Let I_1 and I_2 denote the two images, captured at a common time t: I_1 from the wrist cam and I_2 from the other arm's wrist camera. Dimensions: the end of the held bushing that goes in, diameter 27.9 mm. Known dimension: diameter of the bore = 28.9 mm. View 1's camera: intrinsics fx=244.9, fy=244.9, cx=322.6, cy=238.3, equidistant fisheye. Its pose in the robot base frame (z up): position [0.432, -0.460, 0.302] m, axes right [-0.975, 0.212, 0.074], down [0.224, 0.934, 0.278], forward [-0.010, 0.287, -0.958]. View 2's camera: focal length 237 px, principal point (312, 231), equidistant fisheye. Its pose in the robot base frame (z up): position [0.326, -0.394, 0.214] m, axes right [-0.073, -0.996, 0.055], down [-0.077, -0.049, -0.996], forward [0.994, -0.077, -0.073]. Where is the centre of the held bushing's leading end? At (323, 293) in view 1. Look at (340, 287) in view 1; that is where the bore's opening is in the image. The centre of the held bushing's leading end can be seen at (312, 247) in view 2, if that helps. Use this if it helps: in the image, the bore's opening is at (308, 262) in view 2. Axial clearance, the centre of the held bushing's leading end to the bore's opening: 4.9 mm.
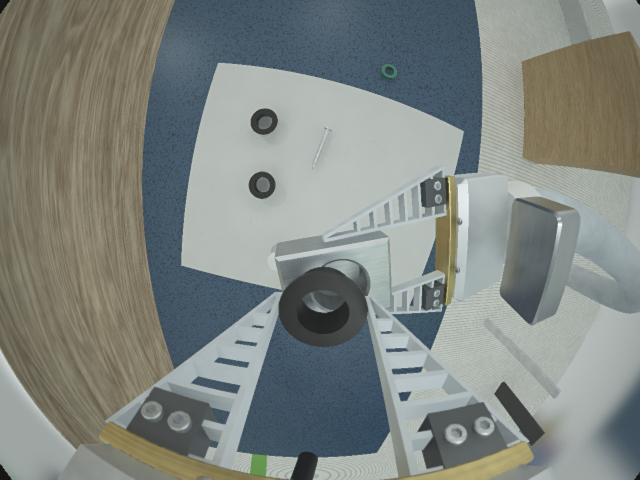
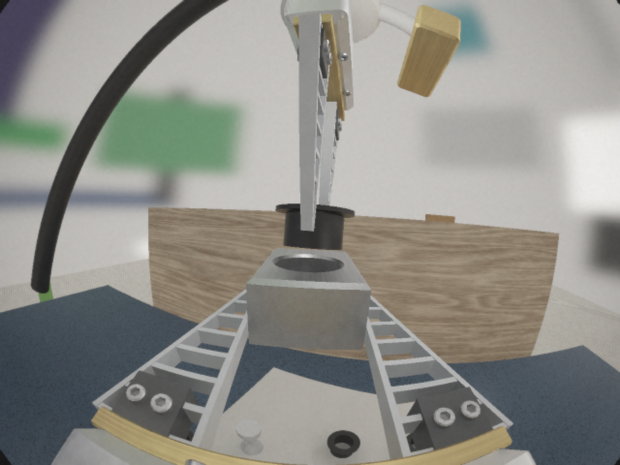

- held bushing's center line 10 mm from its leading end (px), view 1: (323, 303)
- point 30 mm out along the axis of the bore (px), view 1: (354, 321)
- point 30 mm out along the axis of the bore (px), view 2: (311, 192)
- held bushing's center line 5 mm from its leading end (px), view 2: (313, 236)
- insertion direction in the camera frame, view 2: [-0.05, 0.99, 0.12]
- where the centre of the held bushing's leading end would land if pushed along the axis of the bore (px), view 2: (312, 257)
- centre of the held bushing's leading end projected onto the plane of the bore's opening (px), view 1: (322, 288)
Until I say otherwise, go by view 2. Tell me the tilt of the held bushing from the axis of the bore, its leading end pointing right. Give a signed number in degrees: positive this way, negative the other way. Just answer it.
-1
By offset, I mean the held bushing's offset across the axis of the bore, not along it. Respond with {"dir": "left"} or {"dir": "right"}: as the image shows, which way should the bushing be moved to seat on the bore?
{"dir": "left"}
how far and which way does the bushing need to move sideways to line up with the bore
1.6 mm left
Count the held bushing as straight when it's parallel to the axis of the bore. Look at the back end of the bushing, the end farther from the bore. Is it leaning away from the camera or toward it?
Away
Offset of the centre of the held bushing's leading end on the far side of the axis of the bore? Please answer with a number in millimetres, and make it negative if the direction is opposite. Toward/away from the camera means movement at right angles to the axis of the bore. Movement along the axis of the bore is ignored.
+9.1
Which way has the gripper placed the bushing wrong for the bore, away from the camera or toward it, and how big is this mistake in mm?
Away from the camera, 9.1 mm.
